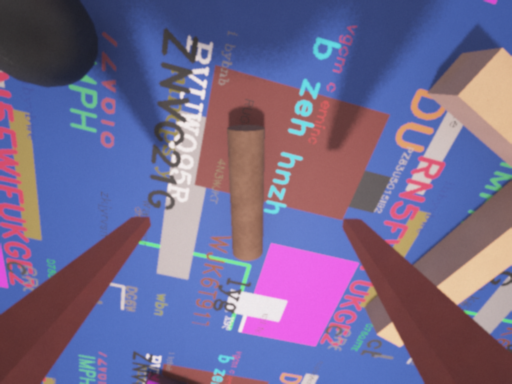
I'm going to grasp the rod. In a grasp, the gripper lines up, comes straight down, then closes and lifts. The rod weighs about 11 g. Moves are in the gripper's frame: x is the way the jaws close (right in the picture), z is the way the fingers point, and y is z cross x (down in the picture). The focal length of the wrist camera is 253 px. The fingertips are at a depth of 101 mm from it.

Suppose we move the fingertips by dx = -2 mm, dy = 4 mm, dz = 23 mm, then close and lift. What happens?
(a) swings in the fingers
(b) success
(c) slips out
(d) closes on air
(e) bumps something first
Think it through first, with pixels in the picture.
Open fingertips: [166, 203] and [323, 205]
Their height above the table: 20 mm
Way in: clear.
Between the pads: nothing. They close 2 mm short of it.
Answer: d
